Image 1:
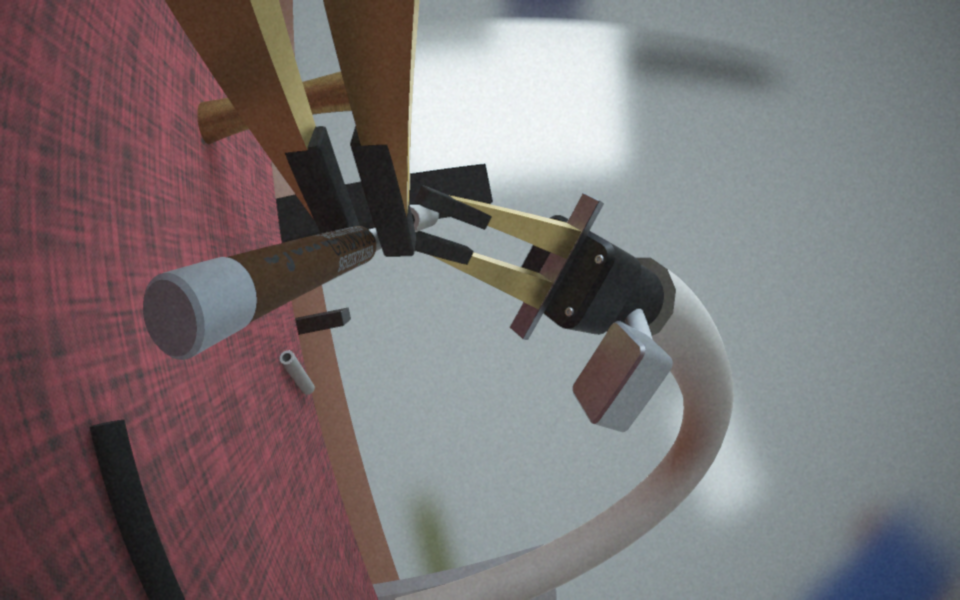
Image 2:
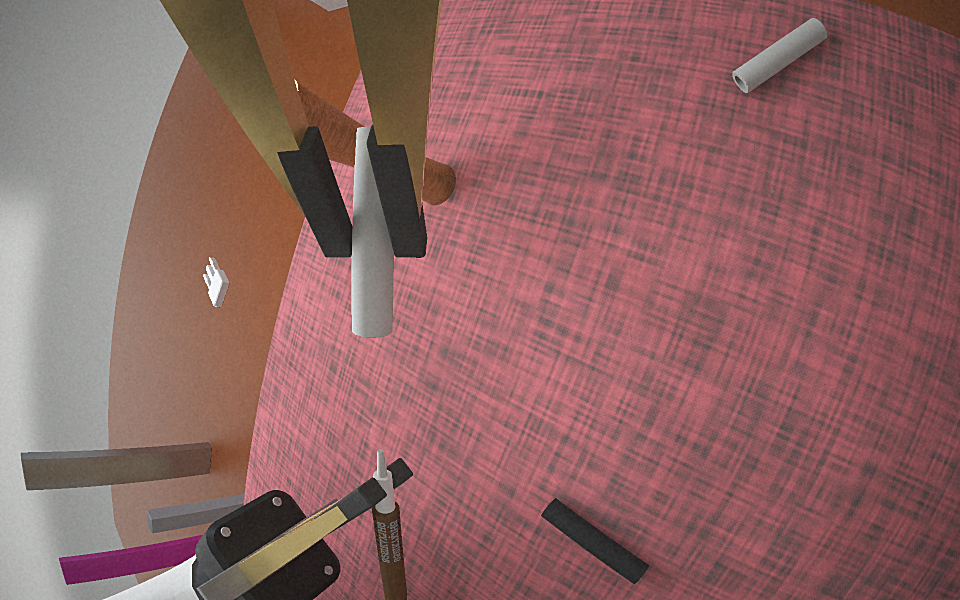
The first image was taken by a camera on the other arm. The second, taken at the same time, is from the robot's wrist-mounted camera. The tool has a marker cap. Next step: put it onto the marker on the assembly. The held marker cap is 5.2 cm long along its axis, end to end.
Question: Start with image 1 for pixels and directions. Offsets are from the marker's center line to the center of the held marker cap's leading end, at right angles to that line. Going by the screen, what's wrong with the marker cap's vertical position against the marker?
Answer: It's high
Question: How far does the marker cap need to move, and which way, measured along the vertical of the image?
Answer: 3 mm toward the bottom
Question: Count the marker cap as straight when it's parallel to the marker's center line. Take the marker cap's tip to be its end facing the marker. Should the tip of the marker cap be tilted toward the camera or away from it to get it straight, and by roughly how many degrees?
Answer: Away from the camera, 2°
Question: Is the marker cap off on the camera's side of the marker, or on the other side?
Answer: the other side
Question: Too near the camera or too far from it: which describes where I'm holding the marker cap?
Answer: Too far from it.
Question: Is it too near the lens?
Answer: No
